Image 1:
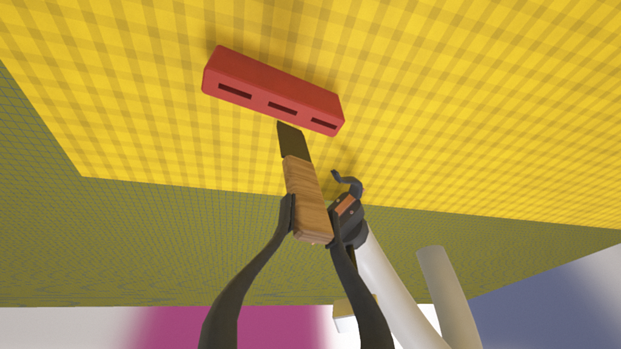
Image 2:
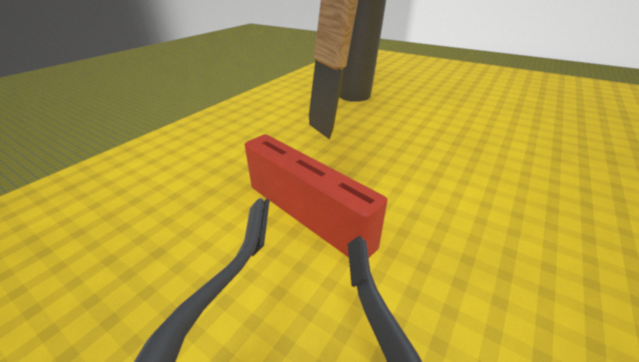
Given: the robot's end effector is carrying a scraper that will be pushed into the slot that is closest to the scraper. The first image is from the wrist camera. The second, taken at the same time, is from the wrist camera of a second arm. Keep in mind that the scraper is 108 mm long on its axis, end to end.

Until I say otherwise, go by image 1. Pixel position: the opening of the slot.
[282, 108]
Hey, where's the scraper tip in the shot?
[289, 125]
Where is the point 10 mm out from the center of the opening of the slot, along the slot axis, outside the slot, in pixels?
[282, 114]
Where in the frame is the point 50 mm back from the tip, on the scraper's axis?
[298, 165]
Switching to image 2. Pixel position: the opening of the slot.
[310, 167]
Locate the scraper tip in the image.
[319, 131]
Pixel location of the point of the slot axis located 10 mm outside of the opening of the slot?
[310, 156]
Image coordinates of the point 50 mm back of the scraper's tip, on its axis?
[330, 58]
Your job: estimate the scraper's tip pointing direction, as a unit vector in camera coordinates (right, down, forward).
[-0.12, 0.79, 0.60]
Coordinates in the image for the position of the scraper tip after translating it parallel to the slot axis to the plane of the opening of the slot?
[319, 167]
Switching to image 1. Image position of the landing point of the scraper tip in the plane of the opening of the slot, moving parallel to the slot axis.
[289, 106]
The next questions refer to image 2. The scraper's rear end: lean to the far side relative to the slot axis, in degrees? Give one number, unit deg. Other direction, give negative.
-0.4
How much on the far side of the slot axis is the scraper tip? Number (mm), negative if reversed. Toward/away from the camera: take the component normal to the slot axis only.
0.1
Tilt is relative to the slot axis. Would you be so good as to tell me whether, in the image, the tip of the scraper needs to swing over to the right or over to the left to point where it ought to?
It needs to swing 7.6° over to the right.
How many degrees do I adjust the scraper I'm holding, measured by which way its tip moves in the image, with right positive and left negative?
7.6°
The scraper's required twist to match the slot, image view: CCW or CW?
CCW
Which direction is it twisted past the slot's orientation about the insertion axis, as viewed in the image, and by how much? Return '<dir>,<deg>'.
clockwise,8.7
